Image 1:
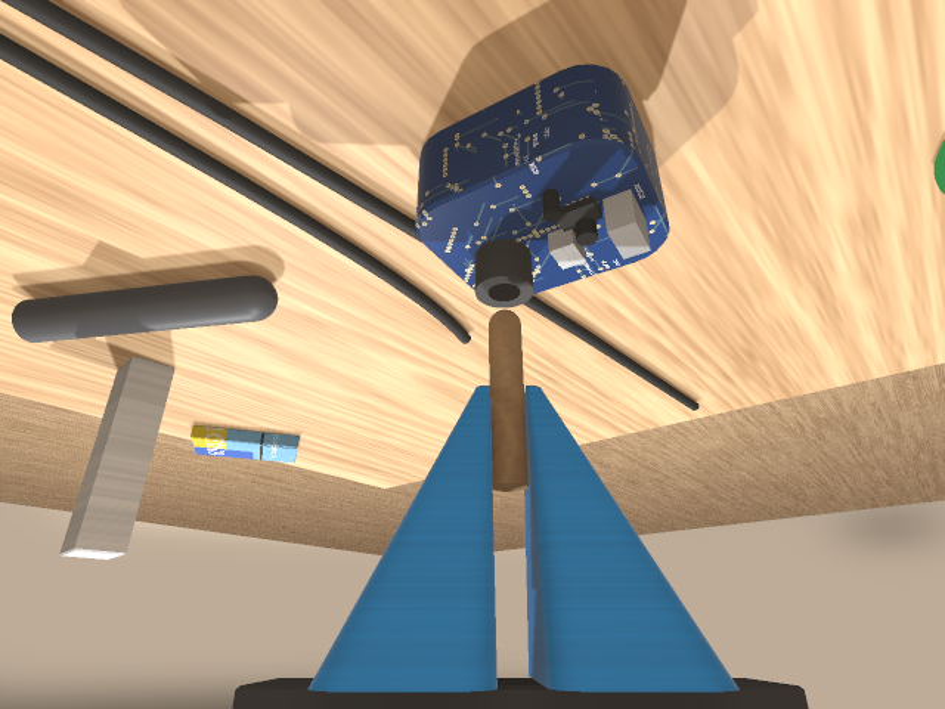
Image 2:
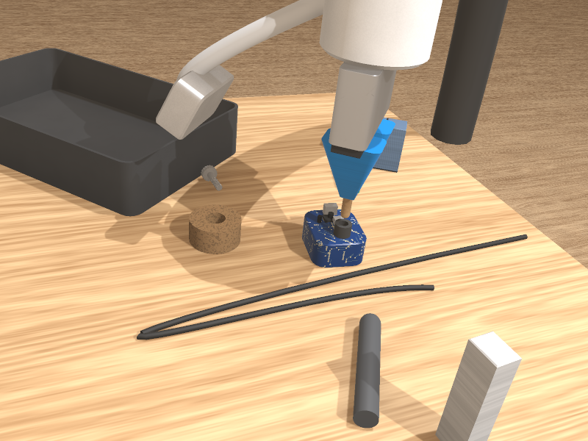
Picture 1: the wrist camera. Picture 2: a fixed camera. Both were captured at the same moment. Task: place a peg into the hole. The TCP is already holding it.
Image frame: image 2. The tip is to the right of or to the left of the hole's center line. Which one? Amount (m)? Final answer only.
0.000 m
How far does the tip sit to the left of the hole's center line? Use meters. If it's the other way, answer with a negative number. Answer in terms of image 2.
0.000
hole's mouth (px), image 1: (504, 292)
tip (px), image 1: (504, 312)
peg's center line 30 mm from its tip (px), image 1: (508, 440)
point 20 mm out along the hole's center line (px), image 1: (506, 371)
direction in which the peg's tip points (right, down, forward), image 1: [0.00, -0.89, 0.45]
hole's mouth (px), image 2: (343, 223)
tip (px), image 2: (344, 217)
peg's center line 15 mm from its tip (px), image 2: (347, 200)
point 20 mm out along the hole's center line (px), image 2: (347, 201)
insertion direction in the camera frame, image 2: [-0.09, 0.83, 0.54]
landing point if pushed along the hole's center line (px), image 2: (343, 223)
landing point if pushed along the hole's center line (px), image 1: (503, 292)
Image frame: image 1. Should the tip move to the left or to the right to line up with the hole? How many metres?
0.000 m
